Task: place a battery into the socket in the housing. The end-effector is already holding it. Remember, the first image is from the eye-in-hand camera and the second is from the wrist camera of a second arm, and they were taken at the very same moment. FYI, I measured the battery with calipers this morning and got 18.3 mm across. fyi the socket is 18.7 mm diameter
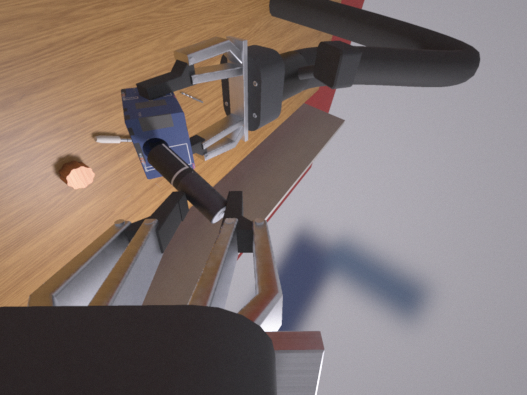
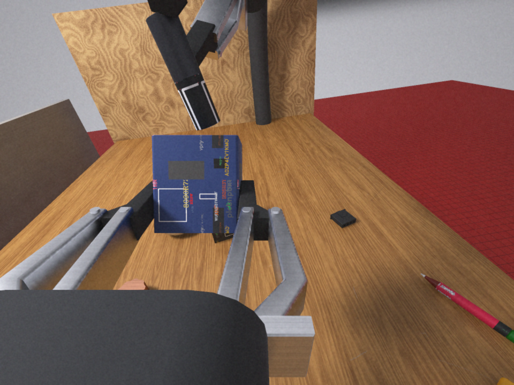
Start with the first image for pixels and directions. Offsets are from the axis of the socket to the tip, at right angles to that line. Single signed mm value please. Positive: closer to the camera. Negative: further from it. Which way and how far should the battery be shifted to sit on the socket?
-2.4
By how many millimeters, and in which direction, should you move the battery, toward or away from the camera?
2.4 mm away from the camera
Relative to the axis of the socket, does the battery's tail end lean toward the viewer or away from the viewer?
Away
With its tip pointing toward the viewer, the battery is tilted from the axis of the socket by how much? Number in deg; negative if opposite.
+19
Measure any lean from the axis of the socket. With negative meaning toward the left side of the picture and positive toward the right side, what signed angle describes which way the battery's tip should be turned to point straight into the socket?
+26°
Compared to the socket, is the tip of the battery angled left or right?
Left.
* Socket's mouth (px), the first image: (156, 148)
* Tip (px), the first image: (158, 154)
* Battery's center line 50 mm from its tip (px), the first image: (206, 199)
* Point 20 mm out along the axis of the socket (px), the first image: (160, 163)
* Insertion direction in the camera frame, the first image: [-0.43, -0.65, 0.63]
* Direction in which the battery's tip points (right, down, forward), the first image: [-0.74, -0.65, 0.18]
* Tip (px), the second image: (208, 125)
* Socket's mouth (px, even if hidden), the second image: (205, 142)
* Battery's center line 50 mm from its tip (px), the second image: (173, 45)
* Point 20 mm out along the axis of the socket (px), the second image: (204, 113)
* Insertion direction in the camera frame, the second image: [0.00, 1.00, 0.05]
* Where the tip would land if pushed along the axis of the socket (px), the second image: (208, 141)
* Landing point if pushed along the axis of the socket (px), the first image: (156, 146)
